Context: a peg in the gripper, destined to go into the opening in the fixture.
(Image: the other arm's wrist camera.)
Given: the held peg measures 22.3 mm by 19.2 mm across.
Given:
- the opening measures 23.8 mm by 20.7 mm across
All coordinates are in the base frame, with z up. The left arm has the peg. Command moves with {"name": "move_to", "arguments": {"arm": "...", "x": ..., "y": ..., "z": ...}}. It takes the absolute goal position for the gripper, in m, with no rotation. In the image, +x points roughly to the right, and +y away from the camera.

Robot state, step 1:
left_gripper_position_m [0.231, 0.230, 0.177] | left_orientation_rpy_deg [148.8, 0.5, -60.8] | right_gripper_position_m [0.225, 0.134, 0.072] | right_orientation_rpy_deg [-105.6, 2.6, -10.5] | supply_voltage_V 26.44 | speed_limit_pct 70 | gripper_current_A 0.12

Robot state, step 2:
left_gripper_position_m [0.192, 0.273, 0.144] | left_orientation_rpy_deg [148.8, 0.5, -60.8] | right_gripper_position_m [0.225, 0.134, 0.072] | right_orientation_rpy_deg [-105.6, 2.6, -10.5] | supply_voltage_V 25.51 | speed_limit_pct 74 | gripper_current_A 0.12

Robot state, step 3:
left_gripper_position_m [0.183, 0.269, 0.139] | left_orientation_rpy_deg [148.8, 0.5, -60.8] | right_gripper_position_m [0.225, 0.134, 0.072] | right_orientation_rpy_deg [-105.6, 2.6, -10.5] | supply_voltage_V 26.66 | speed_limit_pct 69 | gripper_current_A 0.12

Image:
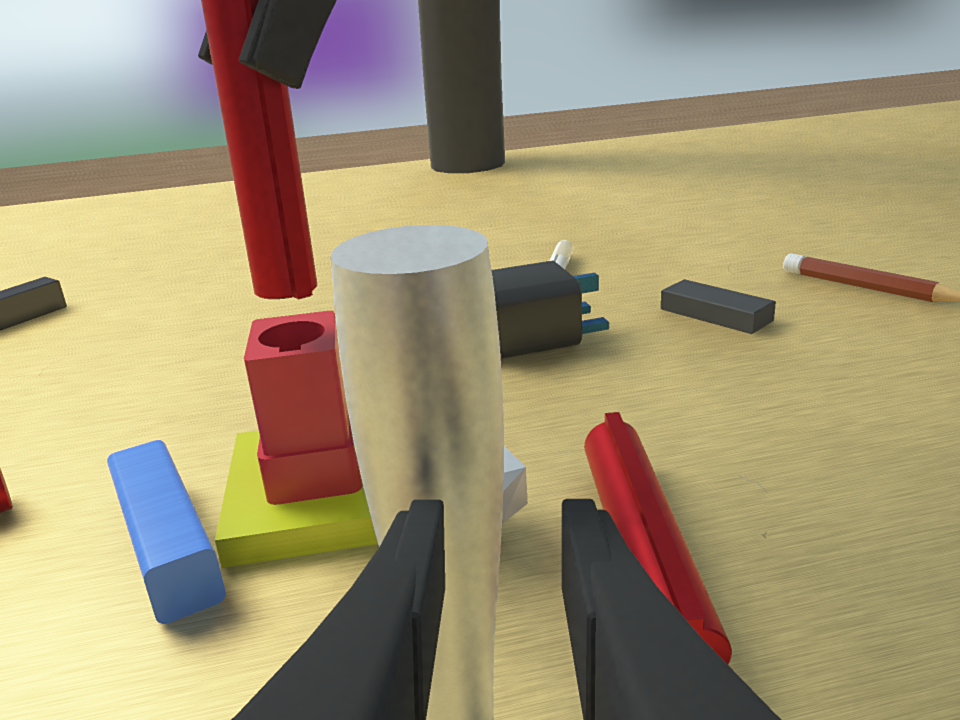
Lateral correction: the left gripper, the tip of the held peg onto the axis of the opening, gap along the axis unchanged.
{"name": "move_to", "arguments": {"arm": "left", "x": 0.182, "y": 0.269, "z": 0.139}}
